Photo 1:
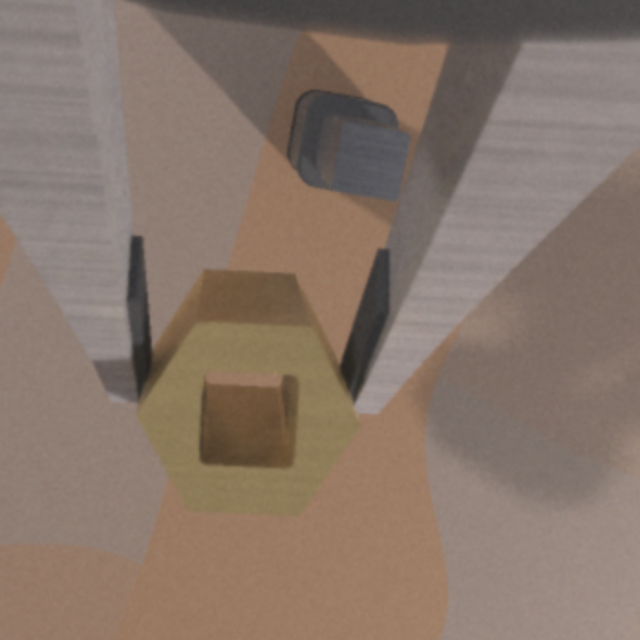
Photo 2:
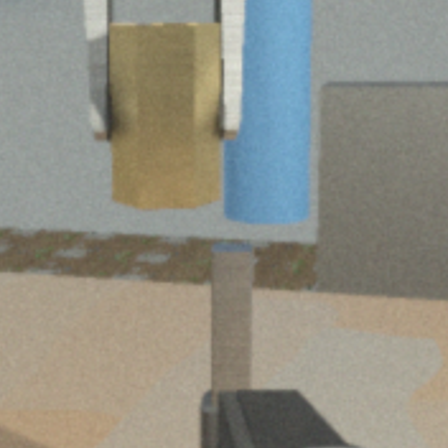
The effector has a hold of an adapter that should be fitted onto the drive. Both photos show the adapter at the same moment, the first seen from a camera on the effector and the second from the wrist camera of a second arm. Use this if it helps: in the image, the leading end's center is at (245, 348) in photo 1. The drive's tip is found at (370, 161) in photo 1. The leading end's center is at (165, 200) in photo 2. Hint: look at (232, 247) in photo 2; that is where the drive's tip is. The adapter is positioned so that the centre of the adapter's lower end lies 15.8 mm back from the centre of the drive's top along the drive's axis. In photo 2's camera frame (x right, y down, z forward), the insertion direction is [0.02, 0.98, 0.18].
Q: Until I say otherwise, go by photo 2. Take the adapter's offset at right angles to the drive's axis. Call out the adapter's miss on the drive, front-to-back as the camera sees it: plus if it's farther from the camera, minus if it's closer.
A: -24 mm
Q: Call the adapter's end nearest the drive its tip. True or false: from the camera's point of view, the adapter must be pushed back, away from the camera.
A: True
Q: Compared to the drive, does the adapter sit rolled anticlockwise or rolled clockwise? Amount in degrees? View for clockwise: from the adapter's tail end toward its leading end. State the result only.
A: Anticlockwise, 7°
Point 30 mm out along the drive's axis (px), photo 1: (396, 179)
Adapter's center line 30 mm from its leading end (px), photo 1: (248, 402)
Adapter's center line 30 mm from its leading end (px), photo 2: (164, 60)
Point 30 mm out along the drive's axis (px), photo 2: (232, 122)
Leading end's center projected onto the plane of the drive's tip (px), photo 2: (166, 272)
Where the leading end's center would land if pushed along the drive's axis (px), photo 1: (244, 325)
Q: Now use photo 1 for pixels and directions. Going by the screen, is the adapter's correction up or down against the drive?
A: The correction is up on the screen.
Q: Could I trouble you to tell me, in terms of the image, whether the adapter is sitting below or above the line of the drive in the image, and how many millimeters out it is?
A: Below, 23 mm
